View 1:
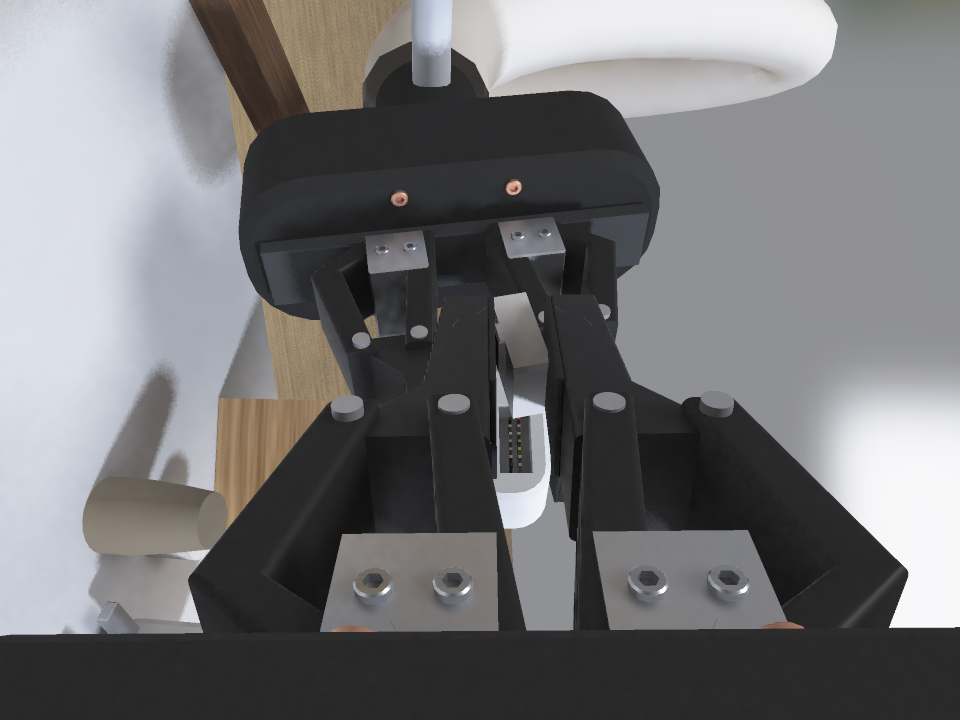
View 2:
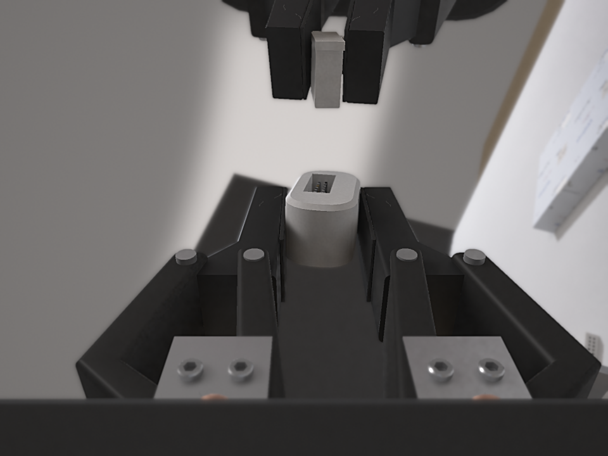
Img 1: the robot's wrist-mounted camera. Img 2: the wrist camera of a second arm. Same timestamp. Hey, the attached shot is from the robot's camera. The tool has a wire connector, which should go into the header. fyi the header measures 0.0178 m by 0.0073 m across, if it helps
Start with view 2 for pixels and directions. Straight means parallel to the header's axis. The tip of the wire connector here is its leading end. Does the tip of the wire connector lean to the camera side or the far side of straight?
It leans to the far side, by 6.8°.

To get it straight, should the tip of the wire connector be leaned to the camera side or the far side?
Lean it 6.8° to the camera side.

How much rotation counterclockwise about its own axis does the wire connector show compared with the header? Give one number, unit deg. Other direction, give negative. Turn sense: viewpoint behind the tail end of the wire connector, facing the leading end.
+12.2

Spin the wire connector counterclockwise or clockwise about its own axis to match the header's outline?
clockwise

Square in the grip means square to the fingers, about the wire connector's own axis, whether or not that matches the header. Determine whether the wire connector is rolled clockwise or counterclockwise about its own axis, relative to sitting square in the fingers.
counterclockwise

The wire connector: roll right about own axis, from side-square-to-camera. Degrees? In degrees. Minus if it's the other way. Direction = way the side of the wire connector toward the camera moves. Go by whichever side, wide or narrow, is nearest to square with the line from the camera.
+5.6

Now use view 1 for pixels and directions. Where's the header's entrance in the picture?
(515, 437)

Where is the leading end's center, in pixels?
(518, 383)

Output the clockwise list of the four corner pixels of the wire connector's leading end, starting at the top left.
(493, 356), (523, 350), (544, 413), (512, 419)

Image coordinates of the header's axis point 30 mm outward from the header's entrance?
(520, 363)

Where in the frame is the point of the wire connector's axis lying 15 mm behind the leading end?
(519, 333)

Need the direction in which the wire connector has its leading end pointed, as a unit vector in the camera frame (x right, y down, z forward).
[0.02, 0.66, 0.75]

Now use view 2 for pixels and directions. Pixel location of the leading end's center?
(324, 100)

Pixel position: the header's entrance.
(320, 182)

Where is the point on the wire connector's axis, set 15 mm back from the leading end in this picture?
(326, 41)

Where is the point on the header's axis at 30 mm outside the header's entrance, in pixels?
(324, 73)

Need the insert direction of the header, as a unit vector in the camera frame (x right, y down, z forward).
[-0.02, 0.92, 0.38]

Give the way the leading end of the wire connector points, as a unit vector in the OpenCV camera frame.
[-0.02, 0.87, 0.49]

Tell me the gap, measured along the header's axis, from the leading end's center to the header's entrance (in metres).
0.0232 m

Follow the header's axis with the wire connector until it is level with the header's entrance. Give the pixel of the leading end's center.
(321, 182)

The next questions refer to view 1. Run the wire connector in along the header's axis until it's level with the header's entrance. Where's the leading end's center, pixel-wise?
(514, 438)

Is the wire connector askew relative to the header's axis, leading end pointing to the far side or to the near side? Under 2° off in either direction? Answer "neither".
near side

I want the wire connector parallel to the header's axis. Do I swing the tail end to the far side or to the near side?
near side
